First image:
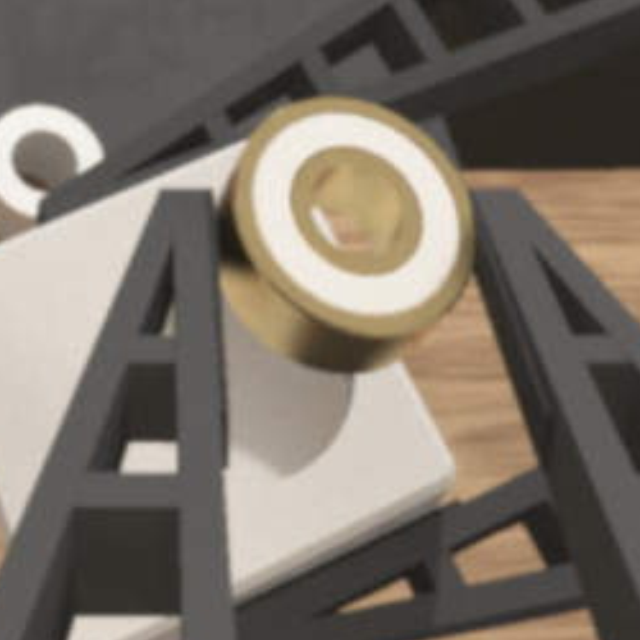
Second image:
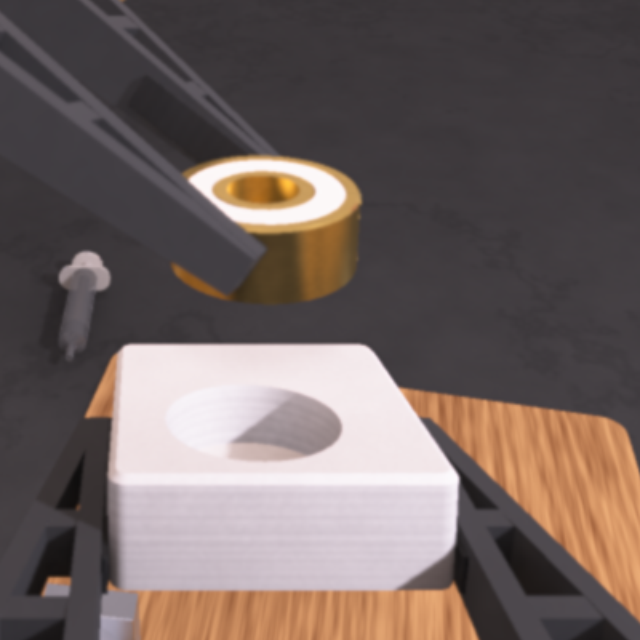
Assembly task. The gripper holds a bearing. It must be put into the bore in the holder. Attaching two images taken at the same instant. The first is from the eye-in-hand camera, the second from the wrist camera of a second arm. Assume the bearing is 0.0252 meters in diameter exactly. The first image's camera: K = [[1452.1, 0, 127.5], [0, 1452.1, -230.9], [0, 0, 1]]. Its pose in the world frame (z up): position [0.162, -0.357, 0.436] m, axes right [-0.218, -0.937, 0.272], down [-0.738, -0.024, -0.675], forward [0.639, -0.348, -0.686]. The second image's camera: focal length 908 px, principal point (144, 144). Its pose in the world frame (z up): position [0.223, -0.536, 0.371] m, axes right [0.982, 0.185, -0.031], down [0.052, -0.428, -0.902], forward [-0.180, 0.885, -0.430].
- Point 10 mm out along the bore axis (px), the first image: (247, 336)
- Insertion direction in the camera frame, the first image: [0.02, 0.63, 0.78]
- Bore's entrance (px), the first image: (243, 364)
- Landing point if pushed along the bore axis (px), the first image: (307, 336)
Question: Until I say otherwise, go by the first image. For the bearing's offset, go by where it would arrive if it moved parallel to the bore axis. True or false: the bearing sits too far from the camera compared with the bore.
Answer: True
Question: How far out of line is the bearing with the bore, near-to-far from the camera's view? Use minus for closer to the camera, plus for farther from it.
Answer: +5 mm
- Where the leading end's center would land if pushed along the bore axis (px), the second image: (258, 445)
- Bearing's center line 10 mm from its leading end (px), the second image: (263, 189)
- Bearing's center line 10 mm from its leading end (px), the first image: (356, 209)
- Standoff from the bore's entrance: 27 mm
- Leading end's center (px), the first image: (327, 251)
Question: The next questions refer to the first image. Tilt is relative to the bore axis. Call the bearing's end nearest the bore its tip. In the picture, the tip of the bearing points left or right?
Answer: left
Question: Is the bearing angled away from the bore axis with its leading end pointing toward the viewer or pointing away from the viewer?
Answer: Toward
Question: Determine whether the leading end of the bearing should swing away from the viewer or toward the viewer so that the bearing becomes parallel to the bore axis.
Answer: Away
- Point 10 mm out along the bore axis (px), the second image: (254, 355)
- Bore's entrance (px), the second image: (253, 419)
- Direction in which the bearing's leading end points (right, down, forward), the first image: [-0.19, 0.66, 0.73]
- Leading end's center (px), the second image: (262, 257)
